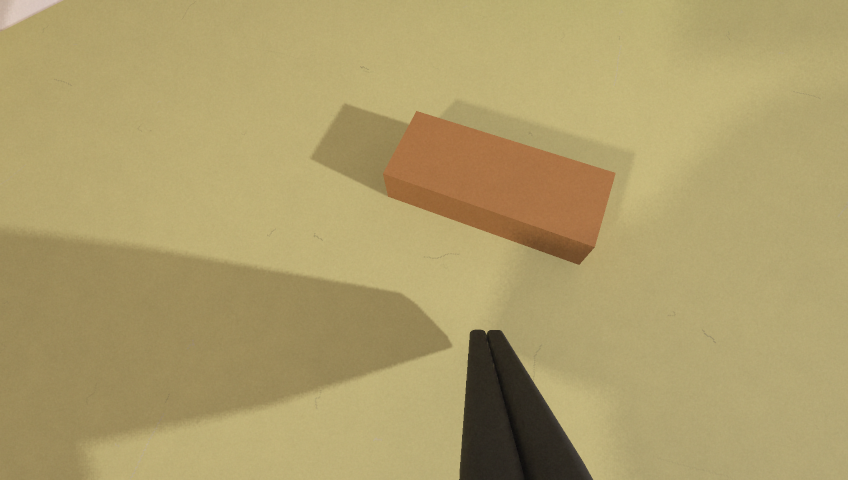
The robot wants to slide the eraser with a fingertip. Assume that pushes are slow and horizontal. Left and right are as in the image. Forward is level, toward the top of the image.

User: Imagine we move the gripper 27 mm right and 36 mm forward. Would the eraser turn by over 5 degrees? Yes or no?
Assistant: Yes

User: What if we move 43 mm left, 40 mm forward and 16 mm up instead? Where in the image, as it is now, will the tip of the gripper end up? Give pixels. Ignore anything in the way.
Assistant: (288, 152)

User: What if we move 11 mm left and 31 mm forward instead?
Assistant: (432, 218)
